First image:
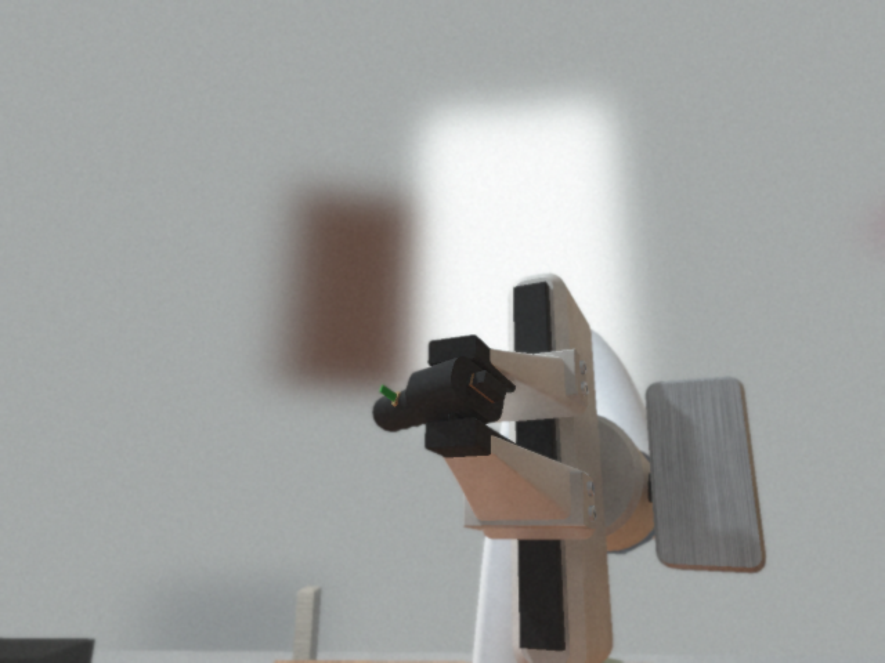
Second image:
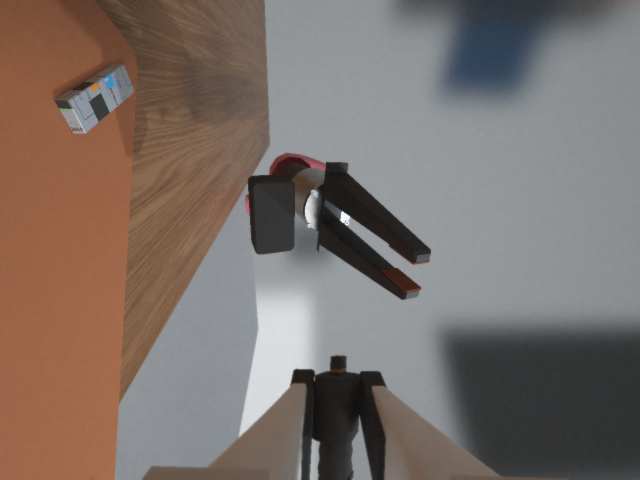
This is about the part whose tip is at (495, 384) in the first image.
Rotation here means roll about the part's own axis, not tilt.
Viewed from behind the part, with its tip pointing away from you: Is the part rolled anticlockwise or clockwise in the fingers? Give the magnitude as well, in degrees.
17° anticlockwise
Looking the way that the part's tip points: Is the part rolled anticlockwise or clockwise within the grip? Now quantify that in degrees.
17° anticlockwise
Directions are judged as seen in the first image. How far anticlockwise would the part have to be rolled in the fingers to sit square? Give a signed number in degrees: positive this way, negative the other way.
17
